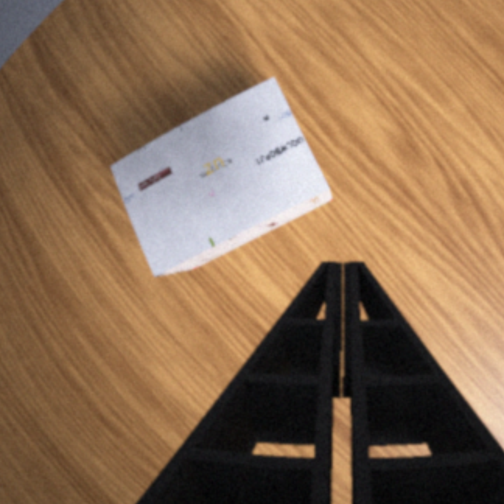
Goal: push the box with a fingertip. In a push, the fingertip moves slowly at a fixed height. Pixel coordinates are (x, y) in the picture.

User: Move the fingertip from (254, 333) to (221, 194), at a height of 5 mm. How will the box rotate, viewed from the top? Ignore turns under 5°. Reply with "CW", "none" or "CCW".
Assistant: CW
